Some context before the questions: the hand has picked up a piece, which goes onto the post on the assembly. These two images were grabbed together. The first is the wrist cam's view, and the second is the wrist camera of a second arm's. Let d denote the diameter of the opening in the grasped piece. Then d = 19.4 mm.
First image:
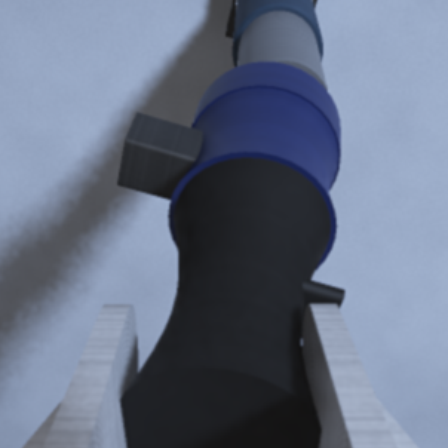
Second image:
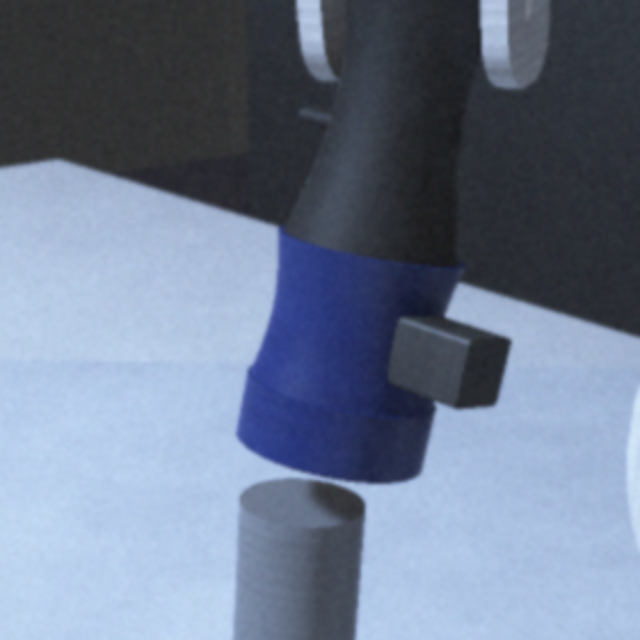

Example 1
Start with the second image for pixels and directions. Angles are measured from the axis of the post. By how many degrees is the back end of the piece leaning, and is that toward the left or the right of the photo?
8°, toward the right.
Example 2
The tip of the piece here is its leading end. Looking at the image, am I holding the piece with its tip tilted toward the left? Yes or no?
Yes
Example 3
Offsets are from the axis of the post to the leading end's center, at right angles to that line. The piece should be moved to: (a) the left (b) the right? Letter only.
a
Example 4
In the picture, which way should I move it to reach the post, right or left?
left
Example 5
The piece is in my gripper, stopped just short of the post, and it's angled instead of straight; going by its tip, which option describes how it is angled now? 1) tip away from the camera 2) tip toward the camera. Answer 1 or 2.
2
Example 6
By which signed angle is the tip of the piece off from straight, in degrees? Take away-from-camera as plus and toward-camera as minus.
-4°
